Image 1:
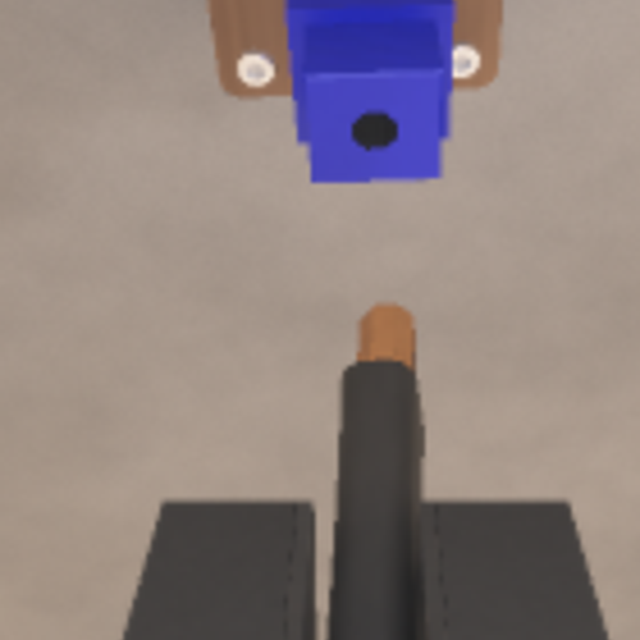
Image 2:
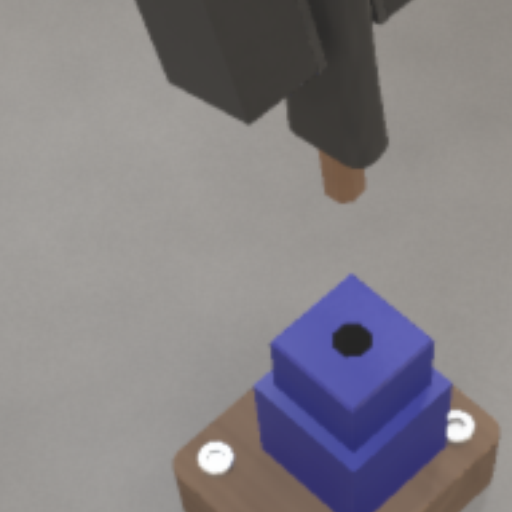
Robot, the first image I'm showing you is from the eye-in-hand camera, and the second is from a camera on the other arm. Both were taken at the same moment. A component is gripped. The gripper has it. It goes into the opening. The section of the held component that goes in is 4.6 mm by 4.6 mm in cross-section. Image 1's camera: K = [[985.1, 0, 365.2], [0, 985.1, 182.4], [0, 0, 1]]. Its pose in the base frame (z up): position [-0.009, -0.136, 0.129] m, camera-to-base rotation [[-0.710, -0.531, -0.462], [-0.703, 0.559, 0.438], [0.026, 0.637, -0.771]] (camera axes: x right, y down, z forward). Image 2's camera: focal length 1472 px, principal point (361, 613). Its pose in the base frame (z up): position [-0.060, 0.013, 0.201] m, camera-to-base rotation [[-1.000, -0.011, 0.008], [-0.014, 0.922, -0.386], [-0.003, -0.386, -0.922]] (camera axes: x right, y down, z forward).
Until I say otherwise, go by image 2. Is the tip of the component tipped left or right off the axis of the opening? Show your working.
Tip at (345, 188)
20 mm back along its center line: (328, 61)
If it were straight, that would be at (342, 54)
The difference has a component of 13.8 px left
At about 10.27 px/mm, that's 13.8 / 10.27 = 1.3 mm
Its back end leans asin(1.3 / 20) = 4° that way, so its tip points right
Answer: Right
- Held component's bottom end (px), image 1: (388, 318)
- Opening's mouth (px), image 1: (375, 131)
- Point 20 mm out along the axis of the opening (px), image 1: (382, 257)
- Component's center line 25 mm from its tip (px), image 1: (376, 589)
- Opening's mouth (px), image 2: (352, 340)
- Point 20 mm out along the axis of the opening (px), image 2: (350, 243)
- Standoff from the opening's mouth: 28.7 mm
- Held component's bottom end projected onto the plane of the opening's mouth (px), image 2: (348, 334)
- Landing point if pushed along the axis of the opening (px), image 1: (376, 124)

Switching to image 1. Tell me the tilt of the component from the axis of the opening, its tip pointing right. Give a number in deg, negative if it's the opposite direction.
+4

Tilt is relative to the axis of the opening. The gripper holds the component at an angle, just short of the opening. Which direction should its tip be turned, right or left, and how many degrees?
Left, 4 degrees
